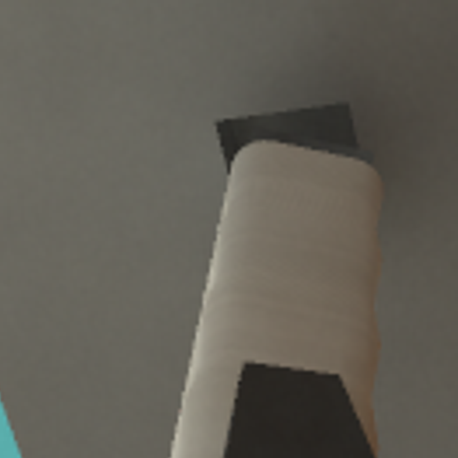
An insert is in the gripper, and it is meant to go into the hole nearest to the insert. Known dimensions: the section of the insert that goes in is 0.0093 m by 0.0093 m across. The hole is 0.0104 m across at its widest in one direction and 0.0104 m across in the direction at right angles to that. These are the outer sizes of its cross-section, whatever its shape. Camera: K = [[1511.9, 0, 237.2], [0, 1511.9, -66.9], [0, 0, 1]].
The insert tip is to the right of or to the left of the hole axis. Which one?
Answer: Right
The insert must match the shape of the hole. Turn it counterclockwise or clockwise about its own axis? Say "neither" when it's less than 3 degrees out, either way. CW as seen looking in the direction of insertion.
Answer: Counterclockwise
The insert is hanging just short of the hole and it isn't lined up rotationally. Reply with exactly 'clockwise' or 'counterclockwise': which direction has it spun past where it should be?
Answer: clockwise
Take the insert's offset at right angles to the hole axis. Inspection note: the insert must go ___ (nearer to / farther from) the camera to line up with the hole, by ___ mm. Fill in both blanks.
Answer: Nearer to, 1.4 mm
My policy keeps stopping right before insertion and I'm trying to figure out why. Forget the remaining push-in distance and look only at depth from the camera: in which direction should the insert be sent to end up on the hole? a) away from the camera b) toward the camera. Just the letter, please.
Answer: b
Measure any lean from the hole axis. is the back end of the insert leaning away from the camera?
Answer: no
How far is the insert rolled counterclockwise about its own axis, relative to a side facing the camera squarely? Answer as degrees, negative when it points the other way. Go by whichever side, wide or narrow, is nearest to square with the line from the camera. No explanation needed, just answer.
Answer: -5
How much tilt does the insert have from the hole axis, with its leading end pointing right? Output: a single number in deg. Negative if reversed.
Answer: 1
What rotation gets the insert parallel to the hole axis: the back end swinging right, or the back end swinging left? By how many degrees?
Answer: Right, 1 degree
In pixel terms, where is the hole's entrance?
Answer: [294, 168]
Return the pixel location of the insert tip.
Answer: [301, 188]
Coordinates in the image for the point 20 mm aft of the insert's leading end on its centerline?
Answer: [282, 344]
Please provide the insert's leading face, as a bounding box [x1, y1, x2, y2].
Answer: [235, 126, 369, 249]
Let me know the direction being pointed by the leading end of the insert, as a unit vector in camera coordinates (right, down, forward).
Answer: [0.10, -0.35, 0.93]
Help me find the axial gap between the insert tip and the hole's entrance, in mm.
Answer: 0.6 mm
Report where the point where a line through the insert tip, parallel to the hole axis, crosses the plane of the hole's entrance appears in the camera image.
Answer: [301, 183]
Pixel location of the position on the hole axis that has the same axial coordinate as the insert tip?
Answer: [294, 173]
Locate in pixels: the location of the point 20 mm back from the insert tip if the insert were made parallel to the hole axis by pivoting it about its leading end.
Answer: [285, 367]
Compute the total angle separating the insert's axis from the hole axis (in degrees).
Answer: 5 degrees
